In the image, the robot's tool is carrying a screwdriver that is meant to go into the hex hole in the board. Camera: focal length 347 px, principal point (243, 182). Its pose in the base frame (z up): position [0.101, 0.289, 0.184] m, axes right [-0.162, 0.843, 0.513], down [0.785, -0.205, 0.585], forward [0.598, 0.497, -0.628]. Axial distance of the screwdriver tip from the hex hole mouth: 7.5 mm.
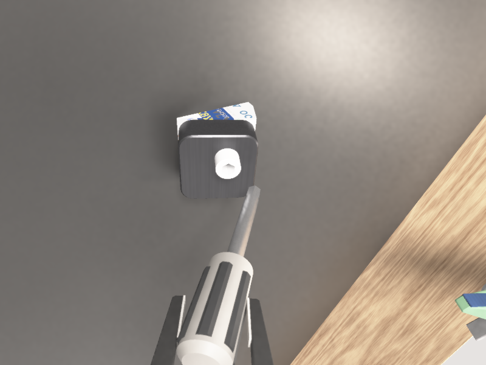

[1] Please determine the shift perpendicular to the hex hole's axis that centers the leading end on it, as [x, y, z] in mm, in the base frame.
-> [-9.5, -15.9, -6.7]

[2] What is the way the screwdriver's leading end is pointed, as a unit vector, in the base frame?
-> [0.05, 0.68, -0.73]

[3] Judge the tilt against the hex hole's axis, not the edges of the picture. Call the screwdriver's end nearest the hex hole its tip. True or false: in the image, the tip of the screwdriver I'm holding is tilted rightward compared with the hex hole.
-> True

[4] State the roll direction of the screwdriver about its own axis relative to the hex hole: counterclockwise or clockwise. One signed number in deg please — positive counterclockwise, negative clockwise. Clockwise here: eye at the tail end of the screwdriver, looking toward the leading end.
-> -2

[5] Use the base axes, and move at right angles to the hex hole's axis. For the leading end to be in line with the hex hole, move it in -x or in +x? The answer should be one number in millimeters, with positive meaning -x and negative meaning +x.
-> 9

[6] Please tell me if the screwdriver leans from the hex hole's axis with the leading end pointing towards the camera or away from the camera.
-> away

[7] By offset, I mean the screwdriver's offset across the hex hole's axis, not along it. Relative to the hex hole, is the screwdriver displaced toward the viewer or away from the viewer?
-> Away from the viewer
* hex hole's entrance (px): (228, 169)
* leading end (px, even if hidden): (254, 190)
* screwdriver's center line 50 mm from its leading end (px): (238, 244)
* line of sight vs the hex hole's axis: 39 degrees
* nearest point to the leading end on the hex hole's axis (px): (229, 177)
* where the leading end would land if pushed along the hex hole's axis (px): (252, 182)
